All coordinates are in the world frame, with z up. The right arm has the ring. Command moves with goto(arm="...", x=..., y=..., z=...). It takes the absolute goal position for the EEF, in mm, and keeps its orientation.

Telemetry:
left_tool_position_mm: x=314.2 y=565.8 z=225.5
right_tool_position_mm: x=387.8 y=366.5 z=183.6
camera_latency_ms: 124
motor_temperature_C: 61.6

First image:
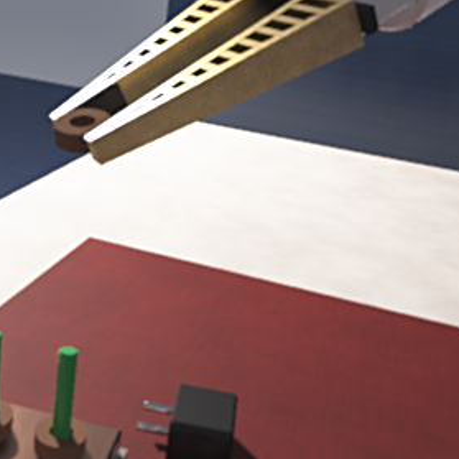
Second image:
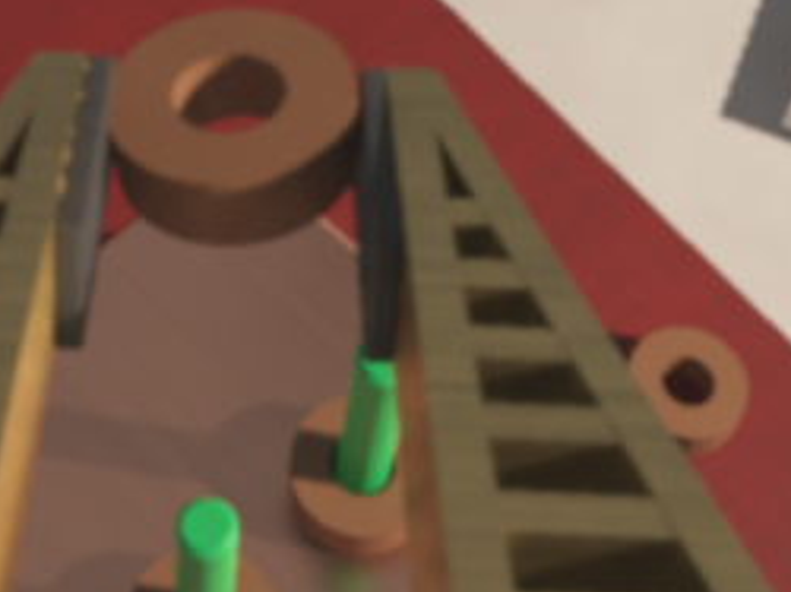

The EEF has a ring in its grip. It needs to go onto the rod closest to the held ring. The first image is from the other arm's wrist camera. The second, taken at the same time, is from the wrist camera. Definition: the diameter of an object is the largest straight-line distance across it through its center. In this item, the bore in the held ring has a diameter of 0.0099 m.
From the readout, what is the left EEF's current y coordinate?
565.8 mm
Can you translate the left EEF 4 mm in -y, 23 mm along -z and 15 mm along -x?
goto(arm="left", x=299.2, y=561.8, z=202.5)
